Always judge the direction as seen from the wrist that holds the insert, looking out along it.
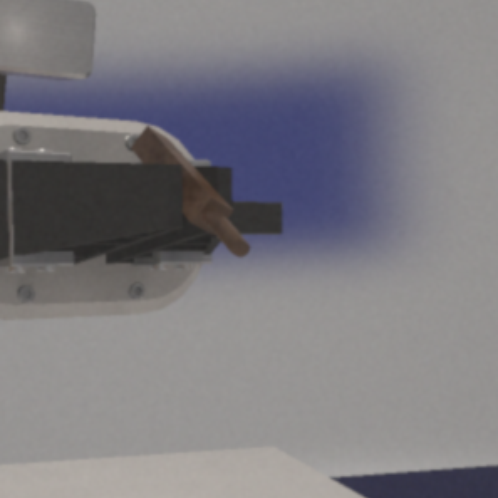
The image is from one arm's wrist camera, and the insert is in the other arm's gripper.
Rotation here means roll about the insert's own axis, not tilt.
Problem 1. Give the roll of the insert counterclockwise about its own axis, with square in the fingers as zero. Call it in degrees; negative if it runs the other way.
25
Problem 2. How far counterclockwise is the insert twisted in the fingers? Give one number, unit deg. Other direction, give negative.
25
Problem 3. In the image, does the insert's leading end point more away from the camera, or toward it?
toward
